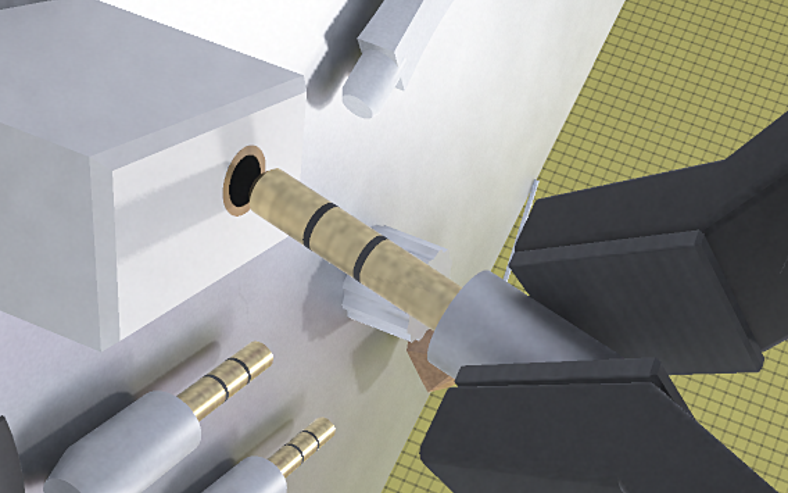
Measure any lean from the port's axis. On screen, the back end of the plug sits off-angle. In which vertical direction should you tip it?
Up
